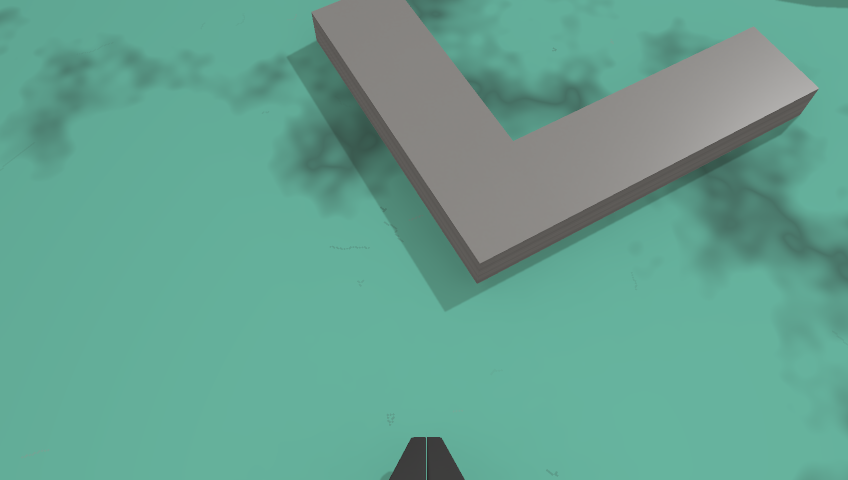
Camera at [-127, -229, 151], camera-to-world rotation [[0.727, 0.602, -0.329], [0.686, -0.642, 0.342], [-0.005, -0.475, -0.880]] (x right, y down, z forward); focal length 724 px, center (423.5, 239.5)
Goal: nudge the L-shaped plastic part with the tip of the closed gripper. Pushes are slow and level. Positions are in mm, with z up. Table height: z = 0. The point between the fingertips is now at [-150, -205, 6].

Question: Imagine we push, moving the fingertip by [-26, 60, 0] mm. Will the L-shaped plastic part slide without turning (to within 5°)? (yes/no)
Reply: yes
